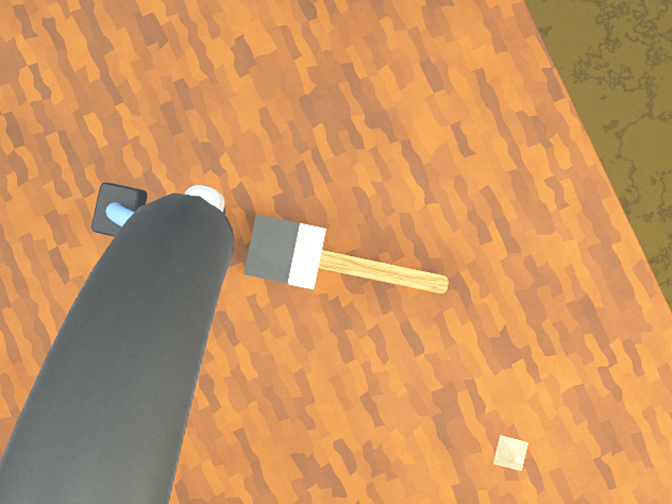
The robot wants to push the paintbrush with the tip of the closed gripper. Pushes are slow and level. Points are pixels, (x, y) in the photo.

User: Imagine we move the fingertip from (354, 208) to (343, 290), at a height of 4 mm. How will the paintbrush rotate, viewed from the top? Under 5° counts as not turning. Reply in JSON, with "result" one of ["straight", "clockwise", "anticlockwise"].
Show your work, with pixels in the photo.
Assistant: In the photo, it goes mostly down.
The center of mass is at (321, 259).
The push's line passes right of the center of mass.
Pushing down, right of the center of mass, turns it clockwise.
Answer: {"result": "clockwise"}
